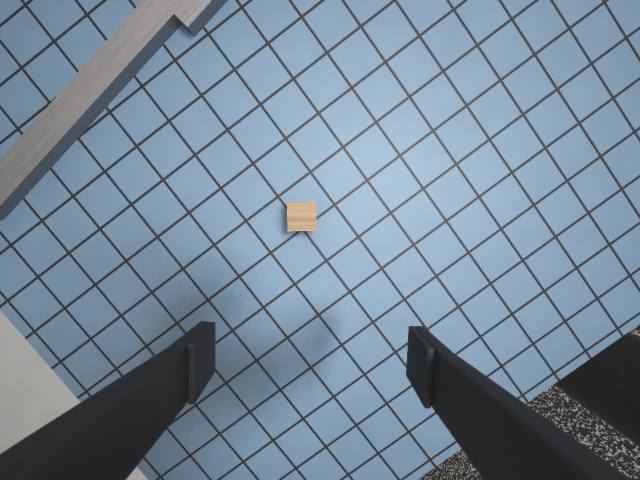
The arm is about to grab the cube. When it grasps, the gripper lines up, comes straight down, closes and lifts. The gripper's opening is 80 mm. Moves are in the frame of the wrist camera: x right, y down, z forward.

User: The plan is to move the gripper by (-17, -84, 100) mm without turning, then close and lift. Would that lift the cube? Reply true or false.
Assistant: false

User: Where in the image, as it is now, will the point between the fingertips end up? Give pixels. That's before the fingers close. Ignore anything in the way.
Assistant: (292, 187)

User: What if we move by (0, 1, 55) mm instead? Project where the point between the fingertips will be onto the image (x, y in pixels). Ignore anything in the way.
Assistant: (314, 317)

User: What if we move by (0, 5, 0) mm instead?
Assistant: (311, 360)

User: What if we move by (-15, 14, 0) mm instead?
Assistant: (275, 382)

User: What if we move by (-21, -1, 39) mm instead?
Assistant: (274, 322)

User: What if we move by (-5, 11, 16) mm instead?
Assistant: (301, 360)

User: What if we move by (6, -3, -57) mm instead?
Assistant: (332, 419)

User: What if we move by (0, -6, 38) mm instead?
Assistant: (312, 312)
